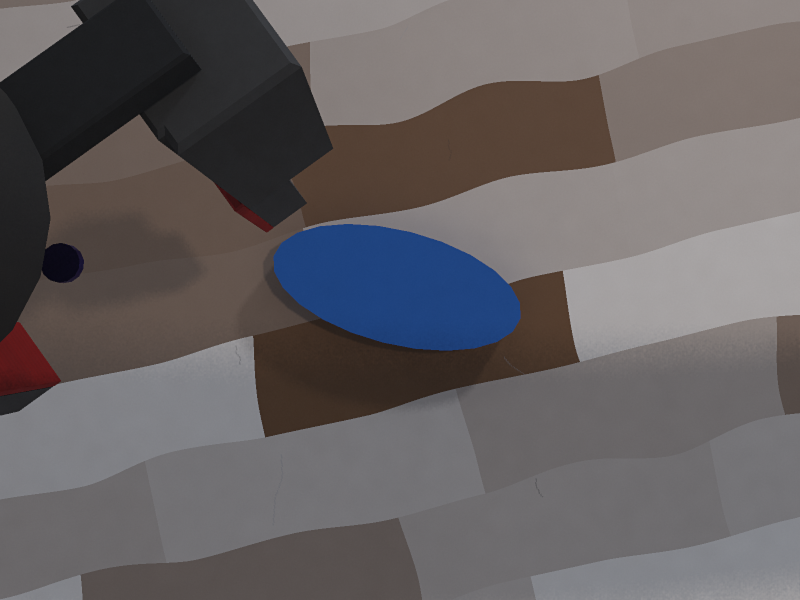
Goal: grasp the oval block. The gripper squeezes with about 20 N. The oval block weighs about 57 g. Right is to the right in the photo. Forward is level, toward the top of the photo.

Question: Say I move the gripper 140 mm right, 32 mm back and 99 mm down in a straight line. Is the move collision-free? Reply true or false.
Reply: true
